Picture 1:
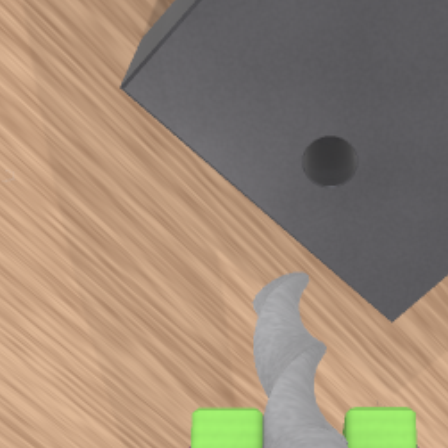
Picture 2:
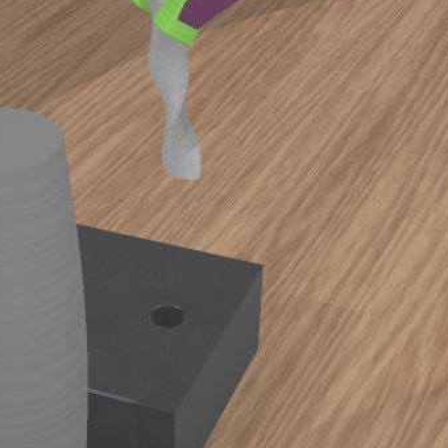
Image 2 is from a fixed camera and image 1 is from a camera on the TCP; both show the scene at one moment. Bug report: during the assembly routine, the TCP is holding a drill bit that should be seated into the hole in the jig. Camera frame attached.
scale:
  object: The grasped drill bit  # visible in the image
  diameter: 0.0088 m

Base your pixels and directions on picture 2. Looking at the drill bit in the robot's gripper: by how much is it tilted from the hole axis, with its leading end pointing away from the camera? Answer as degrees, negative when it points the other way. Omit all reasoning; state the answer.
-2

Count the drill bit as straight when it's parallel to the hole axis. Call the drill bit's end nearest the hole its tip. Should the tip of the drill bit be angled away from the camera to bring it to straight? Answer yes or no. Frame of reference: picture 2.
yes

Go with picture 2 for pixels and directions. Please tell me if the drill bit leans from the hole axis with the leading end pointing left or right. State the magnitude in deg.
Right, 8°

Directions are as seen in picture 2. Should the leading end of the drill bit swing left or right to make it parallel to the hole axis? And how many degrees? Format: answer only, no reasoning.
Left, 8°

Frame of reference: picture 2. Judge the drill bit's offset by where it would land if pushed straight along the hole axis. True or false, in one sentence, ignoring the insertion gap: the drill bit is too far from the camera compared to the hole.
False, it is not too far from the camera.
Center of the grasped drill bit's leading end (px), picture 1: x=280, y=291
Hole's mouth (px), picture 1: x=330, y=162
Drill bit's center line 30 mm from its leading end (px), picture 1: x=297, y=396
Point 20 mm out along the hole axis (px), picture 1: x=332, y=212
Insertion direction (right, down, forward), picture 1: [-0.02, -0.57, 0.82]
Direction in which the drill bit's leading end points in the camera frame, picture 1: [-0.10, -0.47, 0.88]
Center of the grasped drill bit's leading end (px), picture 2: x=183, y=174
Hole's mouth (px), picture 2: x=167, y=315
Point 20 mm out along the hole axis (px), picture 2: x=168, y=248
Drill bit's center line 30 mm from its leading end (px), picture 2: x=166, y=49
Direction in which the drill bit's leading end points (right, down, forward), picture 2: [0.14, 0.82, 0.55]
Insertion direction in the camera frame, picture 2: [0.00, 0.81, 0.58]
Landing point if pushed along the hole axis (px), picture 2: x=180, y=332
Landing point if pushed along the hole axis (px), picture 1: x=285, y=163

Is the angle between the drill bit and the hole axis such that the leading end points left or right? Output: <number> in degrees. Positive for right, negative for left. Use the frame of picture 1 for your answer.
-5
